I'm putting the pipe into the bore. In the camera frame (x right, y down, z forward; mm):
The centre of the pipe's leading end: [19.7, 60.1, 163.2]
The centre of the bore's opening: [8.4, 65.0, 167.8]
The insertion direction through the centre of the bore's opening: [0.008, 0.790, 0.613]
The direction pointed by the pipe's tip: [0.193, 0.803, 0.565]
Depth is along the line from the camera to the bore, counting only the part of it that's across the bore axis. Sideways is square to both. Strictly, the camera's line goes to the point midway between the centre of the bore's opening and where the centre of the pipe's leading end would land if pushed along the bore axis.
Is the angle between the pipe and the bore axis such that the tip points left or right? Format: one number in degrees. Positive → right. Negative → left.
11.0

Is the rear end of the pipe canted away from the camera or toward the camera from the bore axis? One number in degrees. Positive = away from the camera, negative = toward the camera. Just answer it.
1.2

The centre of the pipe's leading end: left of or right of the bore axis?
right
